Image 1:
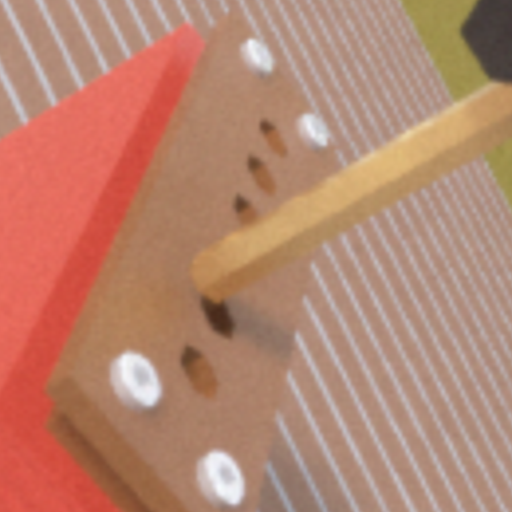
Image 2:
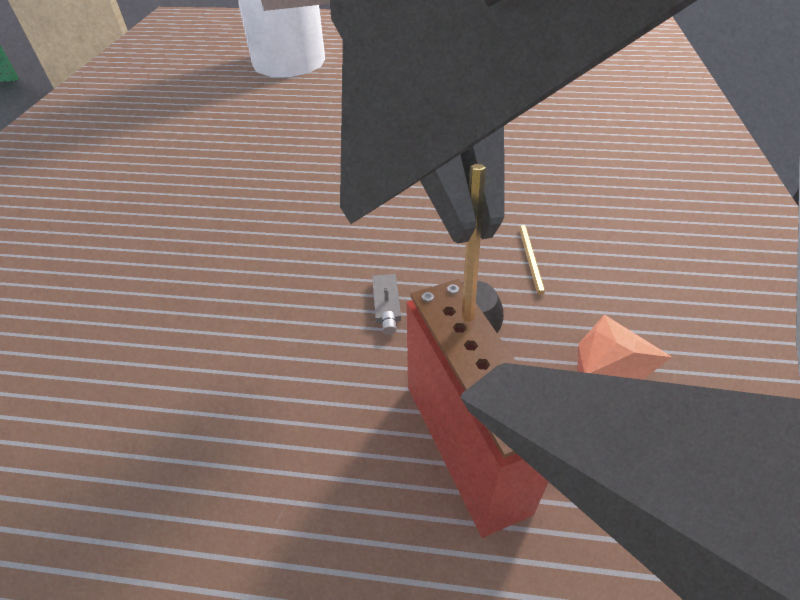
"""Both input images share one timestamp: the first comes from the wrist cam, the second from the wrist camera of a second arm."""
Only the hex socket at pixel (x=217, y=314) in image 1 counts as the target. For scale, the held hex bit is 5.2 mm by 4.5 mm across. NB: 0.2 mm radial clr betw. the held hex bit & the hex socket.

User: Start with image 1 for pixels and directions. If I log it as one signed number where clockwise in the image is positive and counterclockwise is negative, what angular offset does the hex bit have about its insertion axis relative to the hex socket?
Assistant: 9°

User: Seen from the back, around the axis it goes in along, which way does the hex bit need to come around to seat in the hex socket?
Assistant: Counterclockwise

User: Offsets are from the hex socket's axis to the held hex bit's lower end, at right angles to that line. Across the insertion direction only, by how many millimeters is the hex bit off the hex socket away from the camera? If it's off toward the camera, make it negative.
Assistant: -3.0 mm

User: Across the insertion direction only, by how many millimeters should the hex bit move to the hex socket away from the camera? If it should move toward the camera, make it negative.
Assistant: +3.0 mm

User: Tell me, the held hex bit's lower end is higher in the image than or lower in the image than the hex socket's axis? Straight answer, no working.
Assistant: higher

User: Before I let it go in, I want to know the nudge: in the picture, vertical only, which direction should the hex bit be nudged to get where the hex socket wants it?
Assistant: Down

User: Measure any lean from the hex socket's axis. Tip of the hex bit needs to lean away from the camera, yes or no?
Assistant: No

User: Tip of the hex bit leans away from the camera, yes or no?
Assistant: Yes

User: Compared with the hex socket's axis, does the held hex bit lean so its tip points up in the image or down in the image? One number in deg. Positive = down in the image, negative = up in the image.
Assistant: 0

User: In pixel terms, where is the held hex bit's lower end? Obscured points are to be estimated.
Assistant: (206, 279)

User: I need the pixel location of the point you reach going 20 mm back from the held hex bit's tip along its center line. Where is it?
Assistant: (369, 185)

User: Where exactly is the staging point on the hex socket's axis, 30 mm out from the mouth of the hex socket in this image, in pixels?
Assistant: (482, 163)

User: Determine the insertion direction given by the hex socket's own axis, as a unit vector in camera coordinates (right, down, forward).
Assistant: [-0.84, 0.49, 0.23]

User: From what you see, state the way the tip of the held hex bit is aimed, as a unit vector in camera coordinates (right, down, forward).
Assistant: [-0.79, 0.46, 0.41]

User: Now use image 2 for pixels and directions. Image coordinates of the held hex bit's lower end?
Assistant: (468, 318)

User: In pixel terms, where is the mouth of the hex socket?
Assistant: (459, 327)

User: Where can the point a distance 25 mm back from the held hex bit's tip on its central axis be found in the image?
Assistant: (471, 265)

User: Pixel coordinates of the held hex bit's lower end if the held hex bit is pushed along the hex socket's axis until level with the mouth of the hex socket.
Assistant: (467, 322)

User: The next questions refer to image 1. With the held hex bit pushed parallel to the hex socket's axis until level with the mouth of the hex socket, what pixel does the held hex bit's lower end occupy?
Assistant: (187, 290)
